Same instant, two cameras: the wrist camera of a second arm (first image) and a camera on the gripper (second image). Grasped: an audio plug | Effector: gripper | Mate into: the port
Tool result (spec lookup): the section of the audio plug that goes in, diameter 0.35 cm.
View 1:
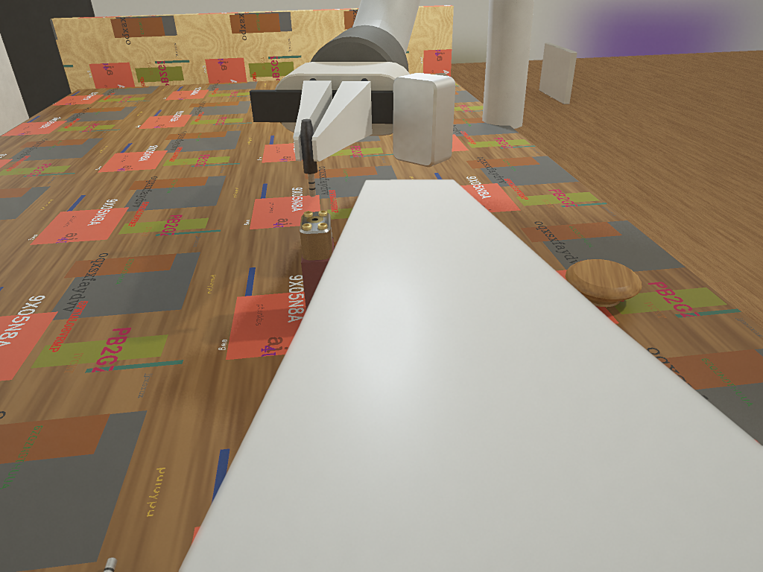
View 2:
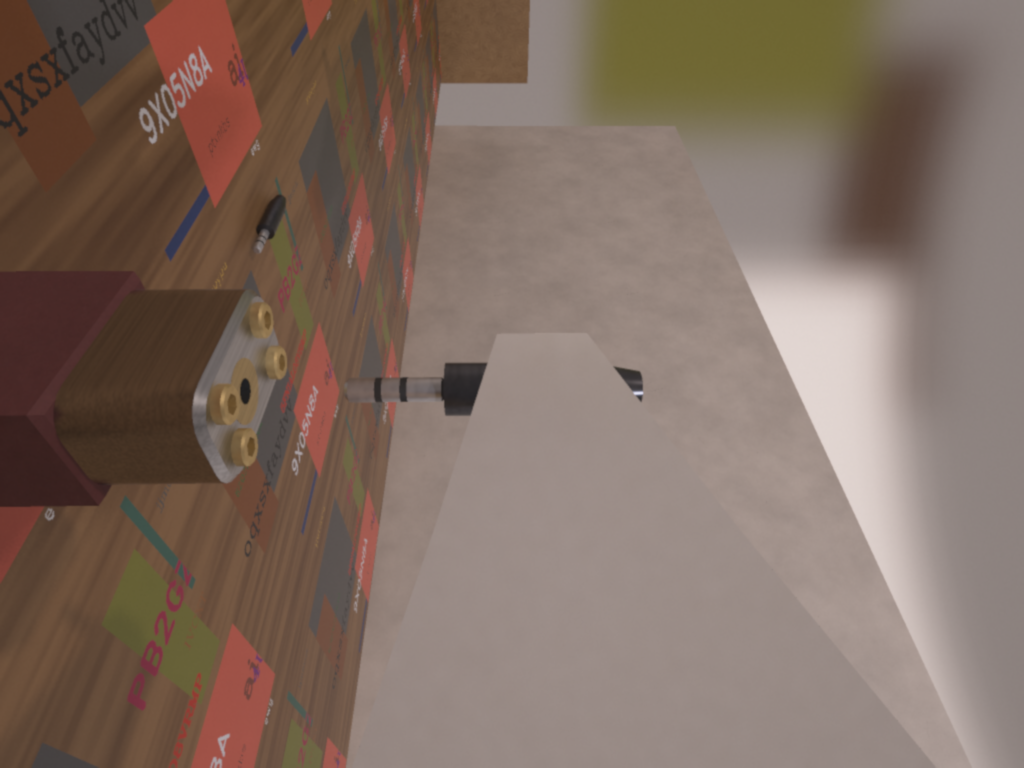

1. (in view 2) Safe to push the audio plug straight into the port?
Yes. It's lined up and straight, so push it straight in.
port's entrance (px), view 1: (315, 219)
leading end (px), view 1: (312, 196)
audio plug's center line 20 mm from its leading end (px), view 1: (309, 160)
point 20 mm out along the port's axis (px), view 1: (312, 186)
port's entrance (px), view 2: (245, 391)
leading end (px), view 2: (346, 390)
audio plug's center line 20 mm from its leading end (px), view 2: (488, 389)
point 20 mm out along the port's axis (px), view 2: (388, 390)
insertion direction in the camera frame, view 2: [-1.00, 0.01, -0.03]
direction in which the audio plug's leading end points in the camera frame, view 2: [-1.00, 0.01, -0.02]
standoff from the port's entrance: 14 mm
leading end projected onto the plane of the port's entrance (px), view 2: (245, 391)
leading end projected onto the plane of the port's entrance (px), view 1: (315, 219)
